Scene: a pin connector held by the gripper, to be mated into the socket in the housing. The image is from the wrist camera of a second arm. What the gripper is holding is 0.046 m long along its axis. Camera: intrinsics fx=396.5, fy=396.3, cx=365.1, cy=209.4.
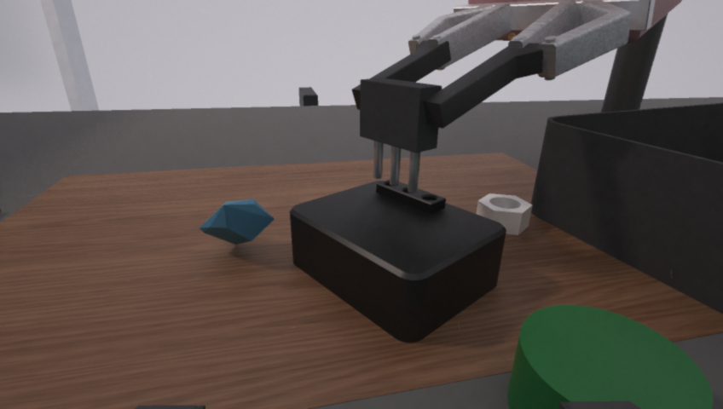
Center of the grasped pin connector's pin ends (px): x=394, y=183
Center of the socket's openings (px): x=409, y=190
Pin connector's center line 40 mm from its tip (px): x=398, y=97
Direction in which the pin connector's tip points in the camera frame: [-0.01, 0.91, 0.40]
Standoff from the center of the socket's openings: 1.8 mm
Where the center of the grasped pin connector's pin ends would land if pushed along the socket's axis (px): x=394, y=187
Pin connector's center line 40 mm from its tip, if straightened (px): x=398, y=97
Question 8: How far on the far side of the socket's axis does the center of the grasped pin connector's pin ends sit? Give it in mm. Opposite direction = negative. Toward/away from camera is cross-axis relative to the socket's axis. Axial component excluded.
2.8
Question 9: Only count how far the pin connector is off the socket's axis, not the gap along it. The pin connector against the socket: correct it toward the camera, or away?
toward the camera
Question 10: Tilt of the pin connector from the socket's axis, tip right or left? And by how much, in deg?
0 degrees
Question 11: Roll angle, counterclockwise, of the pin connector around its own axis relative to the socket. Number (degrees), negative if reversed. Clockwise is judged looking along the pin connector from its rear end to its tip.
-2
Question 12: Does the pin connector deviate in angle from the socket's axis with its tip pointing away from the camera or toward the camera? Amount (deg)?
0 degrees
